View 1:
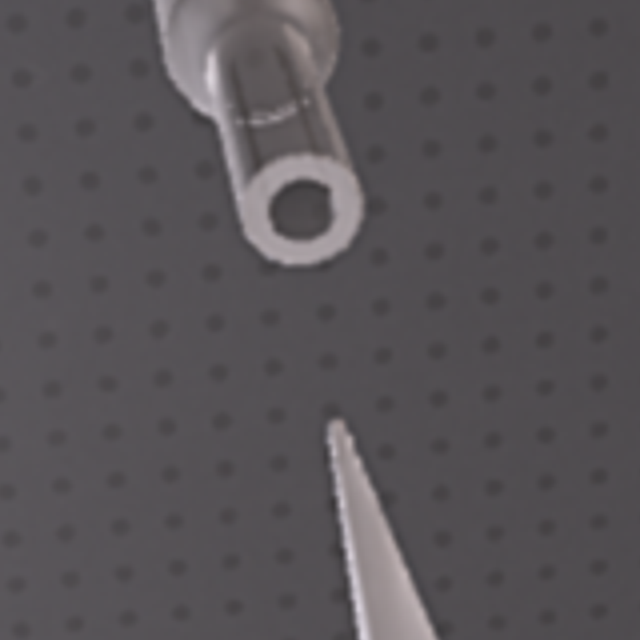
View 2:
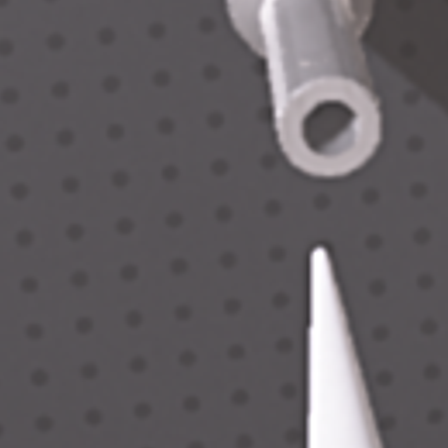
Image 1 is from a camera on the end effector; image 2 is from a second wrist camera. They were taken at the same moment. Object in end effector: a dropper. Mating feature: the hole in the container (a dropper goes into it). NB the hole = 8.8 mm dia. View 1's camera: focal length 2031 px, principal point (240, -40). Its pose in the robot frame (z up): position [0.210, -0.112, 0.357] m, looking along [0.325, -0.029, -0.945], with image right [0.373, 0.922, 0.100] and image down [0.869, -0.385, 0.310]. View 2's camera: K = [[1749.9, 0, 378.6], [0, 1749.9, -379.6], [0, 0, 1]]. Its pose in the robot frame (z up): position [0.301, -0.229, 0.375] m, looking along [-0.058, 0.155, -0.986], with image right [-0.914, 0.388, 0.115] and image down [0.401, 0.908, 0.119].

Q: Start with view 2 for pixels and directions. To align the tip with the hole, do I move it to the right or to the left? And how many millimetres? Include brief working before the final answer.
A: Tip at (320, 256), hole at (330, 128)
Gap along the axis ≈ 42.6 mm
Pushed straight in, it lands at (297, 117)
Its miss has a component of 31.2 px to the left
Scale that way ≈ 6.83 px/mm
Offset = 31.2 / 6.83 = 4.6 mm
Answer: right, 4.6 mm
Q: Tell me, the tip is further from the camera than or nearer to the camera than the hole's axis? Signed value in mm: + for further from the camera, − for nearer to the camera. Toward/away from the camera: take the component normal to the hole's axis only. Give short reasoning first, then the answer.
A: View 2: tip at (320, 256), hole at (330, 128)
View 1: tip at (336, 427), hole at (302, 210)
Let g be the gap along the axis, d the offset away from view 2's camera, and s the offset to the right in view 2
s ≈ -4.6 mm
In view 2 it looks 14.5 mm out along the axis: 0.4 g + 0.92 d + 0.02 s = 14.5
In view 1 it looks -3.2 mm across the axis (right is positive): 0.99 d + 0.12 s = -3.2
Solving: g = 42.6 mm, d = -2.7 mm
Answer: -2.7
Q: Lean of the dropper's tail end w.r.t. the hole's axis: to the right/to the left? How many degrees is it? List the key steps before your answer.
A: Tip at (320, 256)
30 mm back along its center line: (338, 394)
If it were straight, that would be at (344, 391)
The difference has a component of 6.3 px to the left
At about 9.49 px/mm, that's 6.3 / 9.49 = 0.7 mm
Its tail end leans asin(0.7 / 30) = 1° that way, so its tip points to the right
Answer: left, 1°
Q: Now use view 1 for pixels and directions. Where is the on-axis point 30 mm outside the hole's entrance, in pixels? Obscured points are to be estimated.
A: (337, 326)
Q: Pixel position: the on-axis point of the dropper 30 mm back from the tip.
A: (387, 606)
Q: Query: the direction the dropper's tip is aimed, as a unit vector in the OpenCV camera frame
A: [-0.11, -0.33, 0.94]
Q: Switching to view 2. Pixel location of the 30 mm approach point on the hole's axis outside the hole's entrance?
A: (350, 221)
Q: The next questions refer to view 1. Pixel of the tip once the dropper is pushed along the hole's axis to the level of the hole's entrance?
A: (286, 247)
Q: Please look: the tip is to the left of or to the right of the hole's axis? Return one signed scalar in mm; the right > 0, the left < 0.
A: -3.1
